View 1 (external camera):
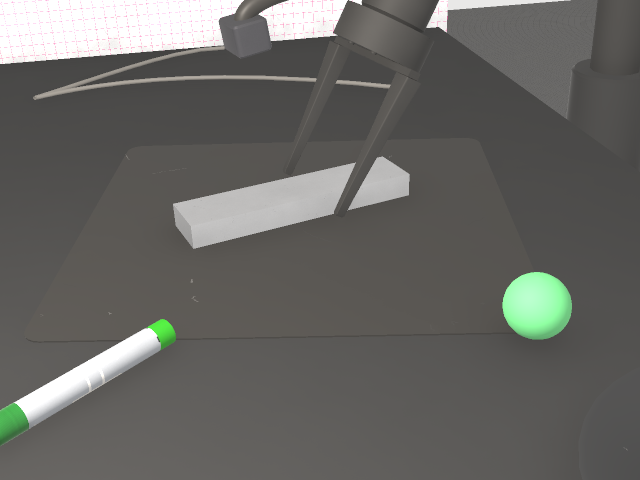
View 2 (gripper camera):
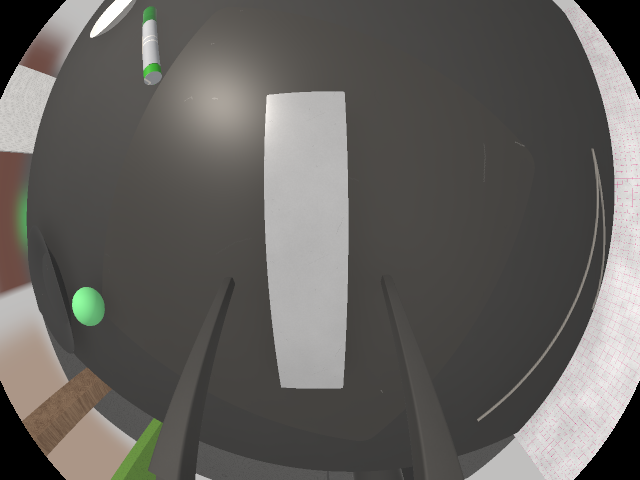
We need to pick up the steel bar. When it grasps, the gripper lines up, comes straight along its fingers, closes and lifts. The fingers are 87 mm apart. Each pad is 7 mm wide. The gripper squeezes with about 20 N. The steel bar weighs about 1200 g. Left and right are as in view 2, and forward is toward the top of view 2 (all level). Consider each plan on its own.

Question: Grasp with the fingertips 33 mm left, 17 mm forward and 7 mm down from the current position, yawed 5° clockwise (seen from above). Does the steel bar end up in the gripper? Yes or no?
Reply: No

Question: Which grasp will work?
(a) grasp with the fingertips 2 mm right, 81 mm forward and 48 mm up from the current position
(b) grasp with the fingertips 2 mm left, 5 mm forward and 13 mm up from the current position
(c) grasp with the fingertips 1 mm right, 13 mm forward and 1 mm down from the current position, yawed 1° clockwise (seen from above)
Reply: (c)

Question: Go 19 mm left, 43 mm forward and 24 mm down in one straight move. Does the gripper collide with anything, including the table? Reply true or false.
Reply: true

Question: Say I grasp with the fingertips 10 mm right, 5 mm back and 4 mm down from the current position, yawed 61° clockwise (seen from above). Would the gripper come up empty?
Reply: Yes.

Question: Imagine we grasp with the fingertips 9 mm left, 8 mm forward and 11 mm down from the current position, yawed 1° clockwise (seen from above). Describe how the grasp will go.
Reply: A finger hits the table on the way in.

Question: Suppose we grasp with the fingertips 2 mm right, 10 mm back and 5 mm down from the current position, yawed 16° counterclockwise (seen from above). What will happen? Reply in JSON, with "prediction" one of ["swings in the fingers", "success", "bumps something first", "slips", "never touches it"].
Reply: {"prediction": "swings in the fingers"}

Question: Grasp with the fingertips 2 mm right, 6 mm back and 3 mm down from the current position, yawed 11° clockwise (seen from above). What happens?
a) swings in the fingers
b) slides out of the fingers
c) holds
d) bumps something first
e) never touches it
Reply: a

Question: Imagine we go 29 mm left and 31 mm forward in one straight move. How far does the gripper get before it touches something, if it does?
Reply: About 31 mm

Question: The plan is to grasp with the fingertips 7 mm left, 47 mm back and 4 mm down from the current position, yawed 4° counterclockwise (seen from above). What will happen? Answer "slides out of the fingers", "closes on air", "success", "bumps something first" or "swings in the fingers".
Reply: swings in the fingers

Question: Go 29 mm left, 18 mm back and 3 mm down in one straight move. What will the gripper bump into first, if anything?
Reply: The steel bar

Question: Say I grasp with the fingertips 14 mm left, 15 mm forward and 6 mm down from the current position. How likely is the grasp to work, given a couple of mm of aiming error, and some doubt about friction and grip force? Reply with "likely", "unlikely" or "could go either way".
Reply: likely
